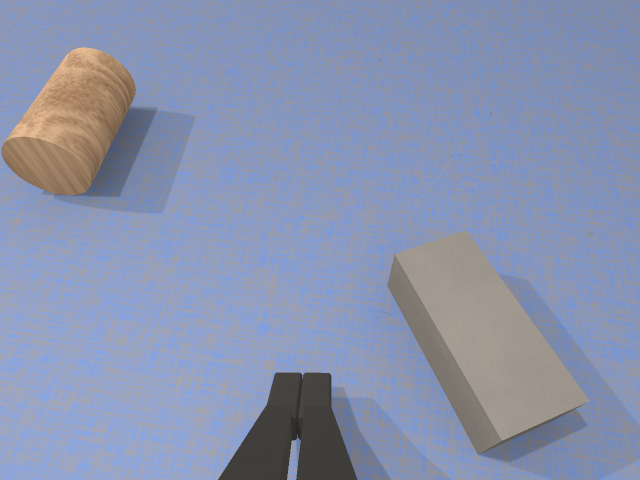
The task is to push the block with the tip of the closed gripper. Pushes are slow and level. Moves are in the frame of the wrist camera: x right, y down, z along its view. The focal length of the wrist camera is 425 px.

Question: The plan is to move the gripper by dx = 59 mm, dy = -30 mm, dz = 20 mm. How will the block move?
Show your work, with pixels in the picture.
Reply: The push goes from (302, 383) to (441, 296).
In the picture, it goes mostly right.
The center of mass is at (471, 333).
The push's line passes above the center of mass.
Pushing right, above the center of mass, turns it clockwise.
Answer: It slides, and turns clockwise by about 20° (seen from above).

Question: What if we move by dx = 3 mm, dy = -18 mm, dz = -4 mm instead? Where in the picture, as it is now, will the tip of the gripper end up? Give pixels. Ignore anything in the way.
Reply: (311, 338)

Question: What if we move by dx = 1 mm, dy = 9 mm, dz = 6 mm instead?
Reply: (307, 400)

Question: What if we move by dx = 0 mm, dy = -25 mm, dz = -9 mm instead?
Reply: (301, 323)

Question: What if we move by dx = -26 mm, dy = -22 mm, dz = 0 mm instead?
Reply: (235, 325)
